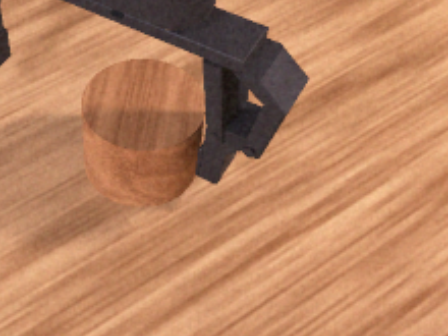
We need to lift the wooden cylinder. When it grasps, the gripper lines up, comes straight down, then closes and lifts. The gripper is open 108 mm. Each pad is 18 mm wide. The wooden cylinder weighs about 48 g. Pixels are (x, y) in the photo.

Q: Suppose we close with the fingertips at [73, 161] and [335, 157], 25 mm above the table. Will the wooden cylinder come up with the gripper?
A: No
